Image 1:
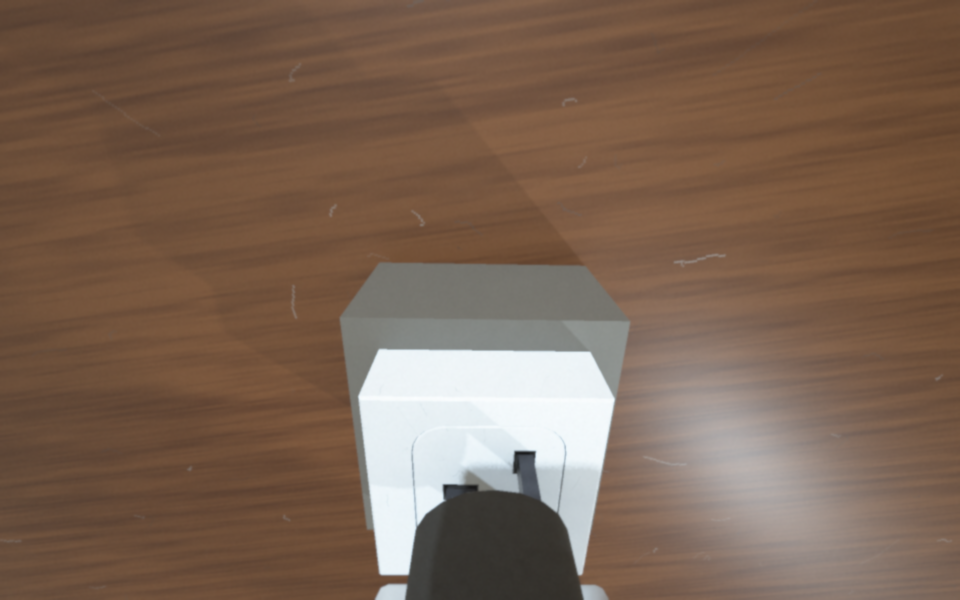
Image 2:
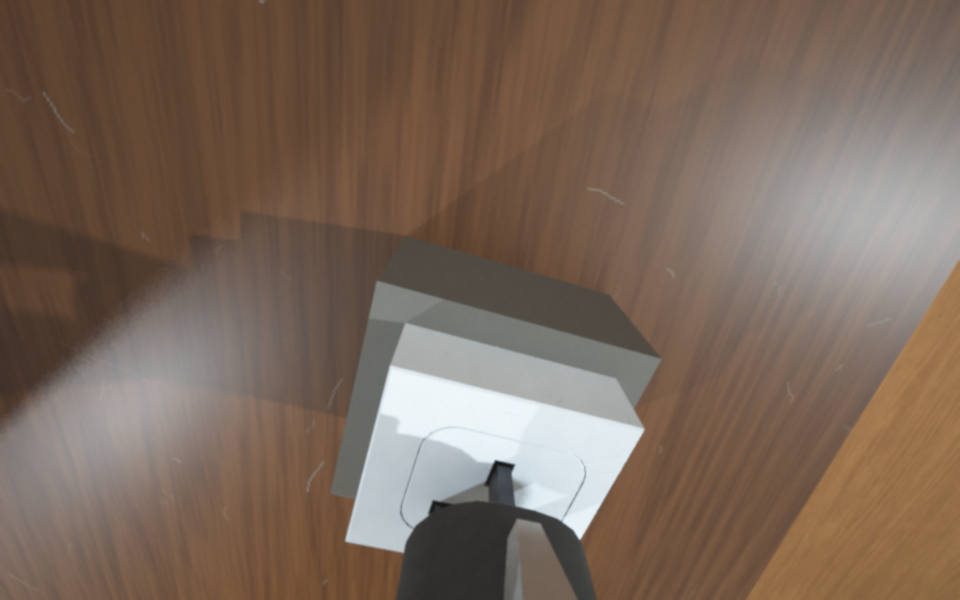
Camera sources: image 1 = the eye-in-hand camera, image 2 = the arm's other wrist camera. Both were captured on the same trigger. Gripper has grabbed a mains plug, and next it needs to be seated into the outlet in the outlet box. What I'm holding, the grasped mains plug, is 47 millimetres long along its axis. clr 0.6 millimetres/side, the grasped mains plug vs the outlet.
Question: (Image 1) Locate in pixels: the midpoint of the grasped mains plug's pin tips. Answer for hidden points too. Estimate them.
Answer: [488, 492]

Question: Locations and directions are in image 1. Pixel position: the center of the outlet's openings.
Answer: [487, 492]

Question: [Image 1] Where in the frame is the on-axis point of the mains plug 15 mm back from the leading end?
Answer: [490, 544]

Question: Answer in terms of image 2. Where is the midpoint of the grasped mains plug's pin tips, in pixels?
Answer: [491, 495]

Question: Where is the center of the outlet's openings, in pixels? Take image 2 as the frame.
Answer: [491, 494]

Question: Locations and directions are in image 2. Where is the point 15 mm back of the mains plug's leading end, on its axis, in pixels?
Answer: [493, 547]

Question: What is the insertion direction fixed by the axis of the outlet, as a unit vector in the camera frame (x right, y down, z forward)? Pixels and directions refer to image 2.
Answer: [-0.01, -0.39, 0.92]

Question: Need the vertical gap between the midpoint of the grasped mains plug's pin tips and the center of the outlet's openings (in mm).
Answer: 0.2

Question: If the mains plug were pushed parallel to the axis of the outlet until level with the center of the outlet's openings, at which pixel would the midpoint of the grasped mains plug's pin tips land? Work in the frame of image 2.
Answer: [491, 494]

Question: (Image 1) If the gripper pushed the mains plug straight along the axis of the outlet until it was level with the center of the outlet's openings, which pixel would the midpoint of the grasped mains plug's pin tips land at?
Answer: [488, 492]
